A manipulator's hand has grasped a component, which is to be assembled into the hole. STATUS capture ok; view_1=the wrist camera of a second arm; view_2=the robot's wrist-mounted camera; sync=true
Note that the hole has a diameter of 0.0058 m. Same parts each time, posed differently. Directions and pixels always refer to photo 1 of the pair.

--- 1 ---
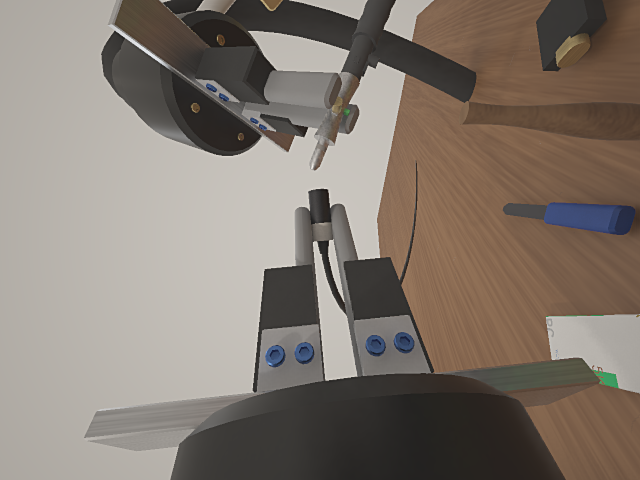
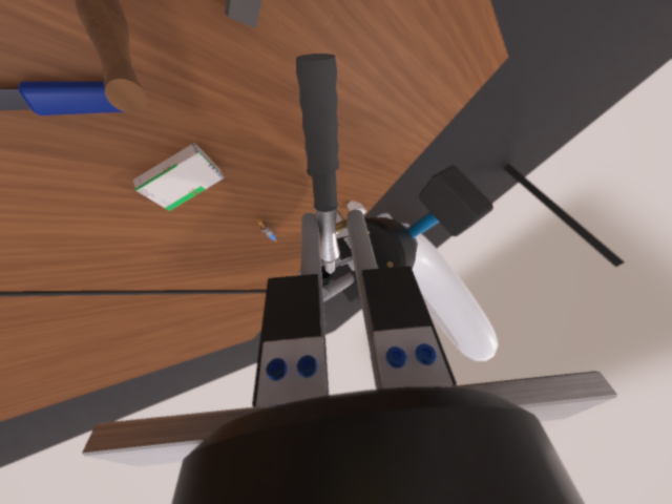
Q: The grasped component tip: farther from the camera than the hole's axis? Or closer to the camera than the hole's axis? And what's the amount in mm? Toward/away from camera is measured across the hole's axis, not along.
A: 0.3 mm closer
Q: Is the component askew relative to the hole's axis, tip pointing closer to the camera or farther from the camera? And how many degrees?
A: 5.4° farther
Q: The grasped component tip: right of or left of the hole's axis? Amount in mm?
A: 1.8 mm left
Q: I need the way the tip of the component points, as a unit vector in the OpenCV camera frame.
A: [-0.38, 0.92, 0.06]

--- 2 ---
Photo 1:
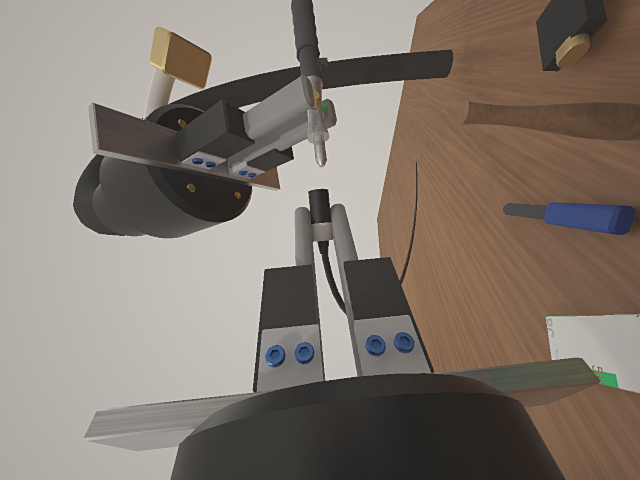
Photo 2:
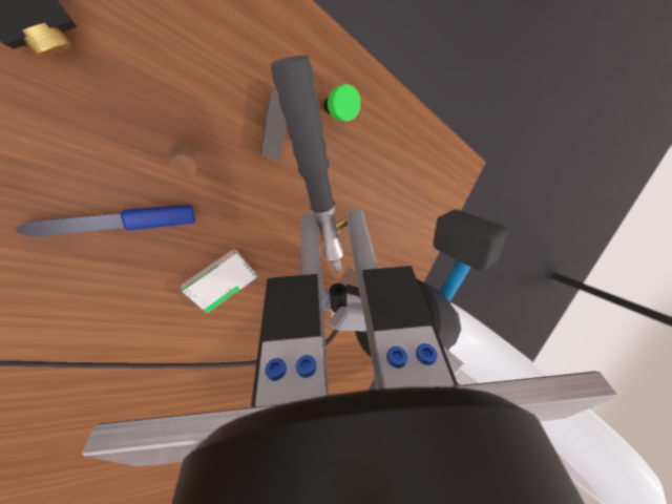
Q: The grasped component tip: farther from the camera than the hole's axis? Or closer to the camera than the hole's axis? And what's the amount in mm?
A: 1.9 mm closer
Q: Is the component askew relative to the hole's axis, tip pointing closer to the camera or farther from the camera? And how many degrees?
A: 9.1° closer
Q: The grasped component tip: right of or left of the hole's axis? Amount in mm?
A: 2.9 mm right
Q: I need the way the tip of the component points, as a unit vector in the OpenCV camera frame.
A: [0.11, 0.98, -0.19]

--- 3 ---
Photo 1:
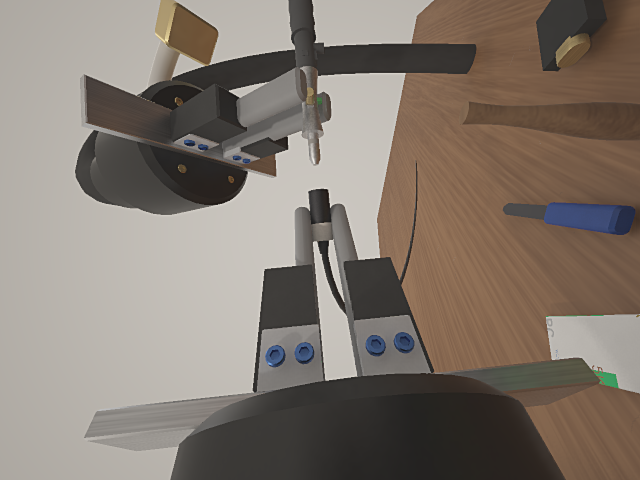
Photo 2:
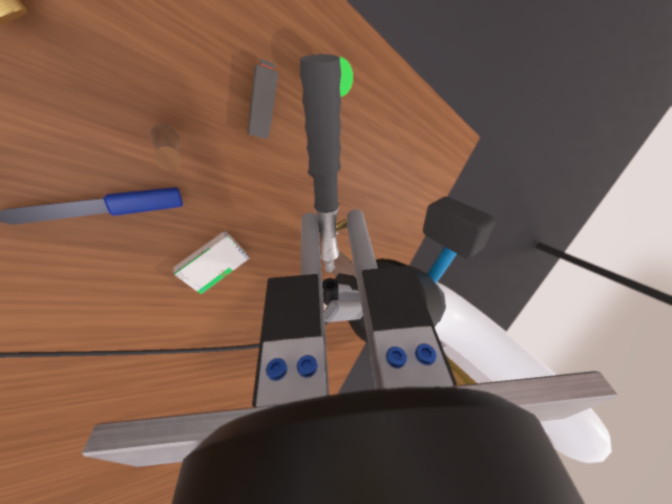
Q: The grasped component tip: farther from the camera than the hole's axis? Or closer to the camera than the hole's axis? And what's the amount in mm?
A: 0.1 mm farther
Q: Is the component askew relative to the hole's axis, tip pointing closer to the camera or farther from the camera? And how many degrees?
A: 0.0°
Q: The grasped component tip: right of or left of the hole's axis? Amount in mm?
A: 0.1 mm left
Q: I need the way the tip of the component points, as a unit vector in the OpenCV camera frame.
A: [0.09, 1.00, -0.03]

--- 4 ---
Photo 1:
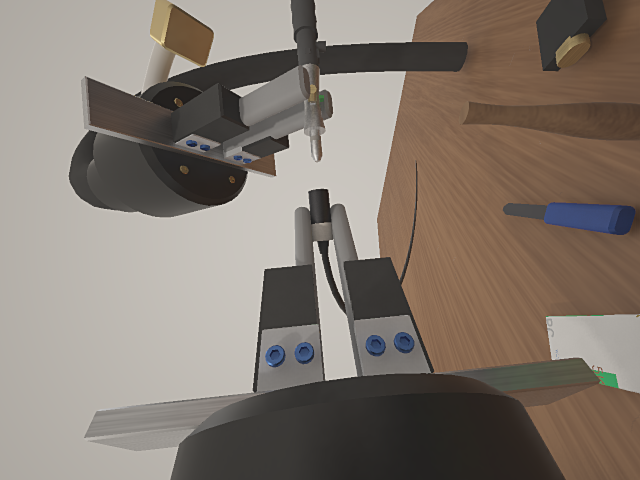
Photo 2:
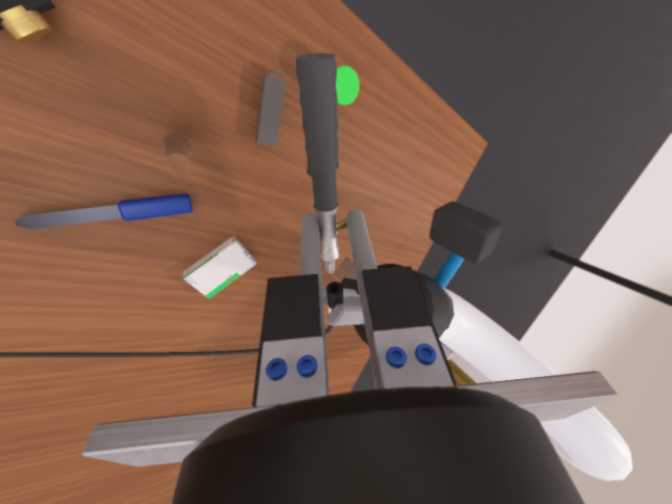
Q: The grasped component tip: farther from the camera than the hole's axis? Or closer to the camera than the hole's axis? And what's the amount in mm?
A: 1.6 mm farther
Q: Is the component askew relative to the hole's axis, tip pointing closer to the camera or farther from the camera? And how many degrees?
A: 0.0°
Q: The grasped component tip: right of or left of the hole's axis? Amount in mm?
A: 1.0 mm right
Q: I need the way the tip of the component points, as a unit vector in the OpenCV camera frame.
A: [0.09, 1.00, -0.03]
